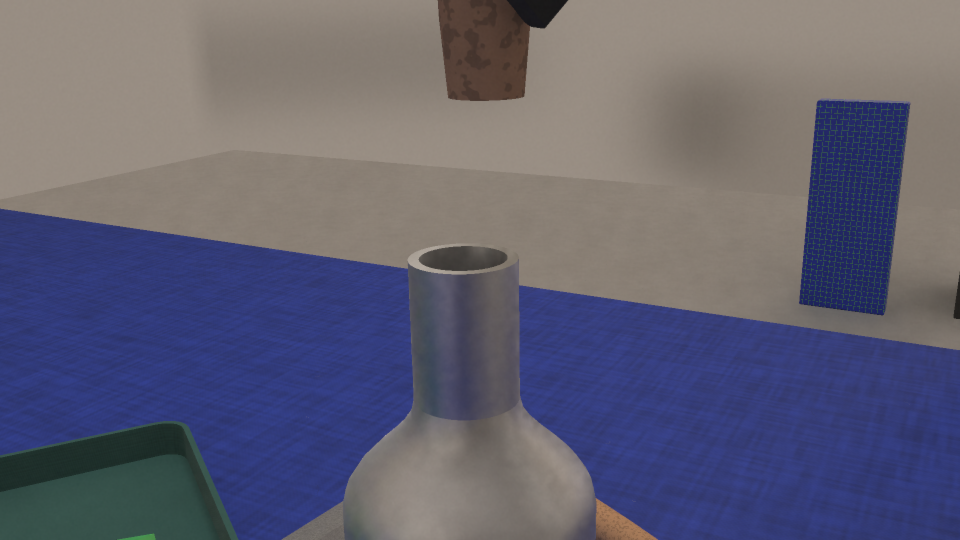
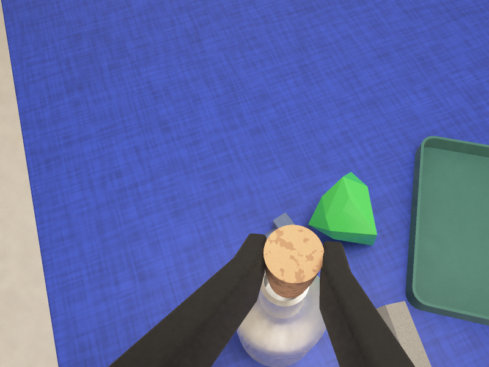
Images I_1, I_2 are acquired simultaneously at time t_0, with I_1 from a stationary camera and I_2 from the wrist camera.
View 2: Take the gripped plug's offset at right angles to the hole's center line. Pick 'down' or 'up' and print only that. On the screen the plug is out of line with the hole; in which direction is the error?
down

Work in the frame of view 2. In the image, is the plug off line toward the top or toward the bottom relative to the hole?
Toward the bottom

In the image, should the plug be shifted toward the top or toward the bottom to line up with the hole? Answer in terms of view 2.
Toward the top
